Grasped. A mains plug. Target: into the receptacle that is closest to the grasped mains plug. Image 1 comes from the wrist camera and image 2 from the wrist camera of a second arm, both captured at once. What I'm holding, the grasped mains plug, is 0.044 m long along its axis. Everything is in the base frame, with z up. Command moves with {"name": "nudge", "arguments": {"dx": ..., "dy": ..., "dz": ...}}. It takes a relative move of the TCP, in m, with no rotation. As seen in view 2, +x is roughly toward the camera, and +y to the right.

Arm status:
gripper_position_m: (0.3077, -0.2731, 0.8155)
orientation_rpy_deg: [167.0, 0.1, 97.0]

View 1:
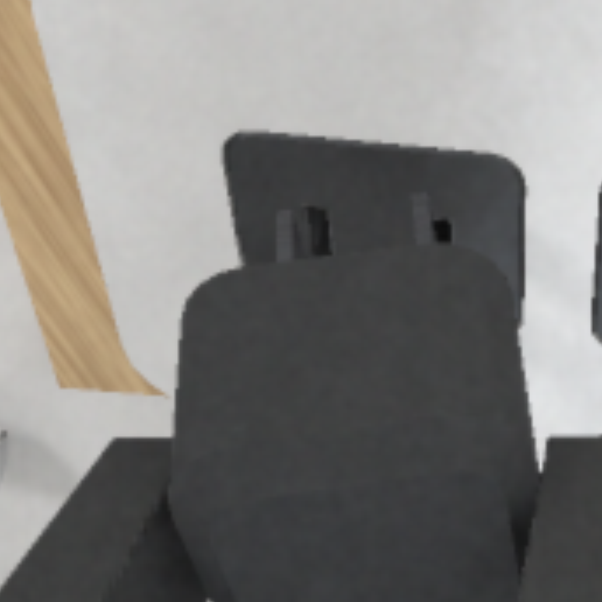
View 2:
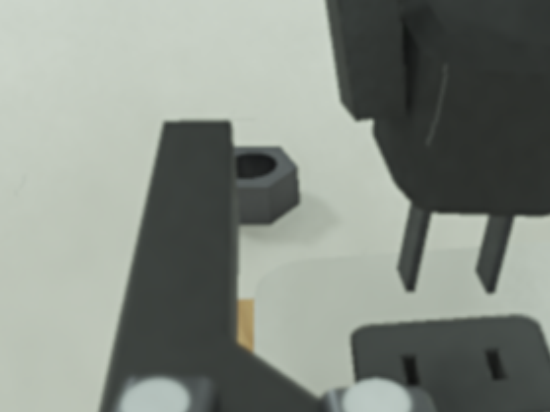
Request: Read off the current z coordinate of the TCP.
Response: 0.8155 m
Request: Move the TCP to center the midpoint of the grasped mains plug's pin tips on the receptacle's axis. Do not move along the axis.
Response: {"name": "nudge", "arguments": {"dx": 0.0089, "dy": 0.0001, "dz": 0.0000}}
